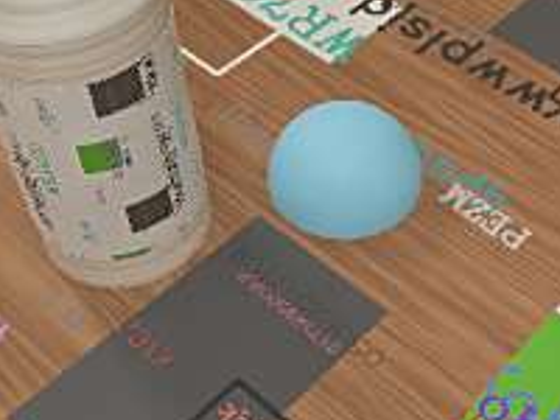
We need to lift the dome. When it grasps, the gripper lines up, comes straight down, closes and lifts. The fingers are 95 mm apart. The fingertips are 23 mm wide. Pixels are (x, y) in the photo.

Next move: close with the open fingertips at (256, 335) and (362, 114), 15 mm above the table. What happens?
A finger hits the dome on the way in.
